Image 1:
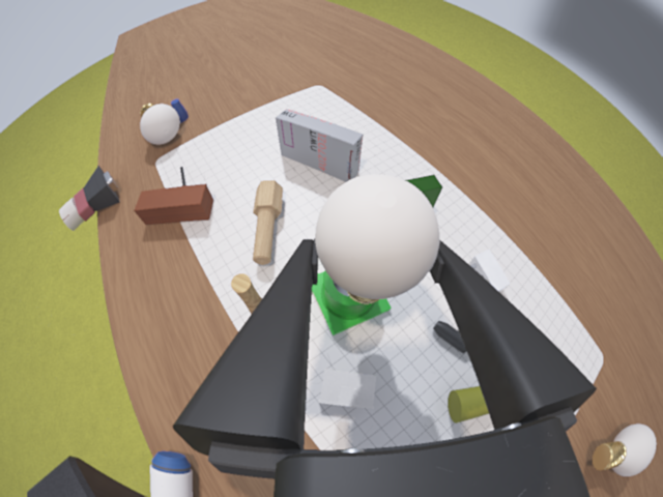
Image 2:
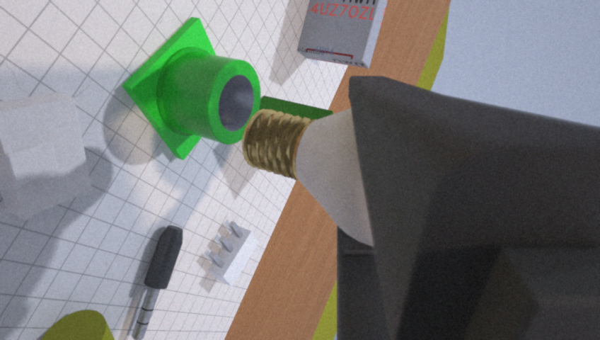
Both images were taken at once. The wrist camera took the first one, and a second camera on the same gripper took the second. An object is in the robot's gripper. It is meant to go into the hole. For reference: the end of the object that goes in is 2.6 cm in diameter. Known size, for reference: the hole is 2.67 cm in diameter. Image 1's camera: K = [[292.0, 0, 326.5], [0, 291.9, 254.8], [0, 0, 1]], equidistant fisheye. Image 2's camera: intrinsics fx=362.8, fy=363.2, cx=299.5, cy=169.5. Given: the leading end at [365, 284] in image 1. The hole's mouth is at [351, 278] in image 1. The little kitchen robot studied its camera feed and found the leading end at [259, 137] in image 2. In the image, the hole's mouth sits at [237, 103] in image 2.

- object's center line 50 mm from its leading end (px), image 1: [375, 245]
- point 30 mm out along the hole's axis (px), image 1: [355, 258]
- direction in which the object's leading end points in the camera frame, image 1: [0.03, 0.45, 0.89]
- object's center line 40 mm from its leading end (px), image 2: [344, 160]
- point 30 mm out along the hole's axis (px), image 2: [292, 117]
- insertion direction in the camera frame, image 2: [-0.87, -0.27, 0.41]
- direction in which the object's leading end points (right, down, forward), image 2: [-0.86, -0.25, 0.44]
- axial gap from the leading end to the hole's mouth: 21 mm
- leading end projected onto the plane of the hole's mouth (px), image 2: [220, 126]
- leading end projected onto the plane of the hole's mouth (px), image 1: [361, 296]
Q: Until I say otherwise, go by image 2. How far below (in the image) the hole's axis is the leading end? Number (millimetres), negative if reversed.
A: 12
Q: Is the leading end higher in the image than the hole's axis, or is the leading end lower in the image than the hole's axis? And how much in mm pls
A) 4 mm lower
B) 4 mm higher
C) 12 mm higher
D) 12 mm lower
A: D
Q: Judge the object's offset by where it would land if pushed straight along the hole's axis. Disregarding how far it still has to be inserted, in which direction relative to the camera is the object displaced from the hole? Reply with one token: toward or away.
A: toward
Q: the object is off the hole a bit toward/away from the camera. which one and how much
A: toward, 8 mm
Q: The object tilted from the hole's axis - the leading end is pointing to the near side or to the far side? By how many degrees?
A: far side, 2°
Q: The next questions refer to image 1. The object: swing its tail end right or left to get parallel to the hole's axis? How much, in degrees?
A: right, 1°
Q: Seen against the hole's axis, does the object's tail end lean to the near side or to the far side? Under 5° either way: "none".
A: none
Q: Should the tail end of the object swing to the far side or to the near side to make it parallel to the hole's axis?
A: far side
